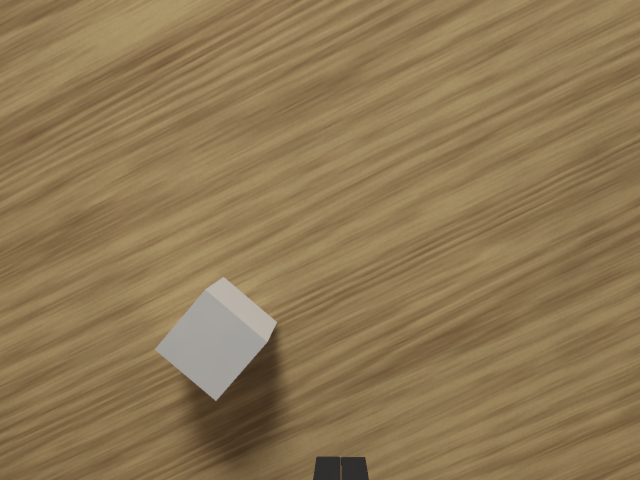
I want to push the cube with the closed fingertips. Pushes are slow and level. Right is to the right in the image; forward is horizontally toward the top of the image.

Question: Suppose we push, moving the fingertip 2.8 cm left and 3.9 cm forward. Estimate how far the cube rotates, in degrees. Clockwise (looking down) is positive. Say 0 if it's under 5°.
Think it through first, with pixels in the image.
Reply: The push goes from [340, 477] to [239, 337].
In the image, it goes mostly up.
The center of mass is at [220, 334].
The push's line passes right of the center of mass.
Pushing up, right of the center of mass, turns it counterclockwise.
Answer: -28

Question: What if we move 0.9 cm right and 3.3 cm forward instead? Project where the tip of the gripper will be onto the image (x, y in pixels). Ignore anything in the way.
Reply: [373, 359]

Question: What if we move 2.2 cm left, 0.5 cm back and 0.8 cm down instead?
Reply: [265, 475]

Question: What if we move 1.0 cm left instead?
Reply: [306, 476]
